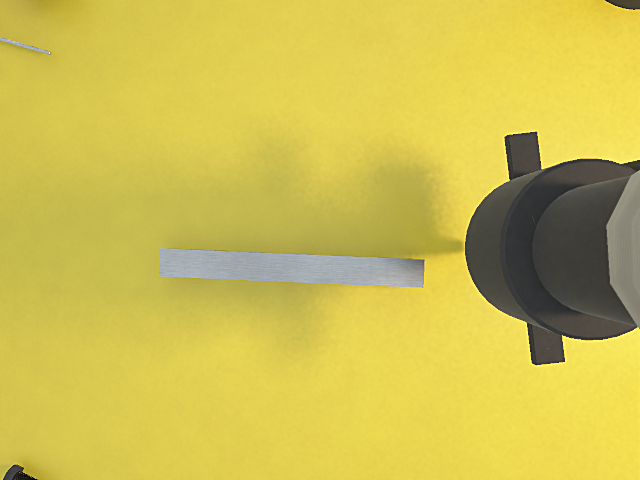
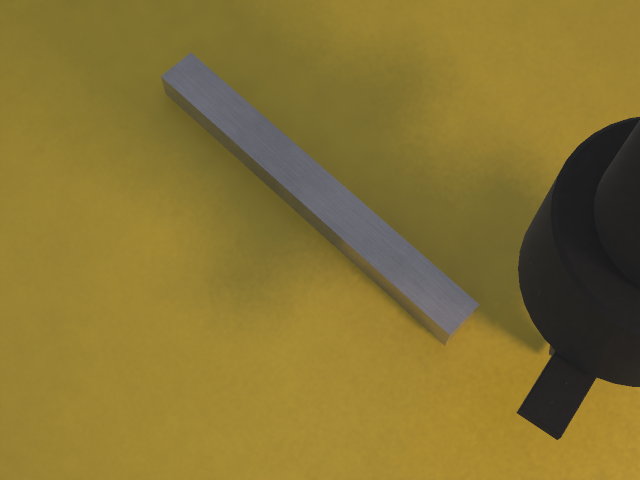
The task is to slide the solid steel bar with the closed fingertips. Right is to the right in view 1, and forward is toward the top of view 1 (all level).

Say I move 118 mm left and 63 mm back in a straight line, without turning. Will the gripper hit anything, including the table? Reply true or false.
true
